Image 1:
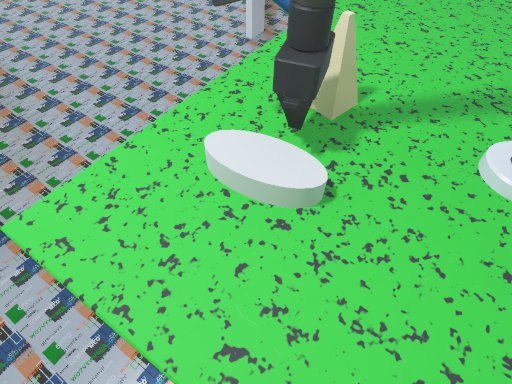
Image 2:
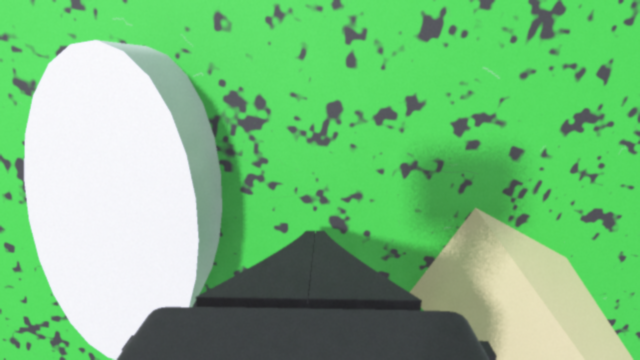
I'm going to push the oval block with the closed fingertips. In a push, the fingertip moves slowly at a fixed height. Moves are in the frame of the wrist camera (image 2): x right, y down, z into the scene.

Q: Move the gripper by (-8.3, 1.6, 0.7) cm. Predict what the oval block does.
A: It slides, and turns clockwise by about 30° (seen from above).
